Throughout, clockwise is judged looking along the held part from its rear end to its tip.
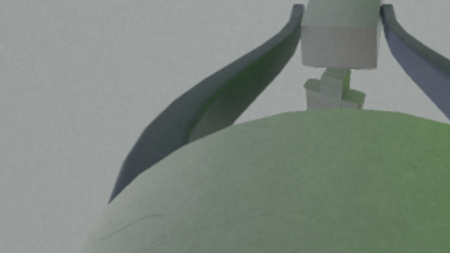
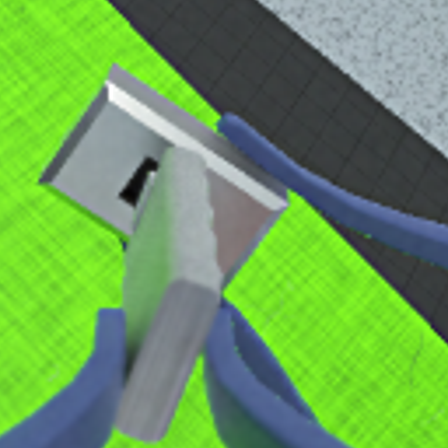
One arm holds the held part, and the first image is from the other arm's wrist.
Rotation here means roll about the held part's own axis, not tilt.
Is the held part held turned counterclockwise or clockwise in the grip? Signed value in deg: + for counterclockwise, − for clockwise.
-22

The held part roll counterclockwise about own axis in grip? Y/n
No

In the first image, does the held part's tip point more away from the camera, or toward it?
Toward
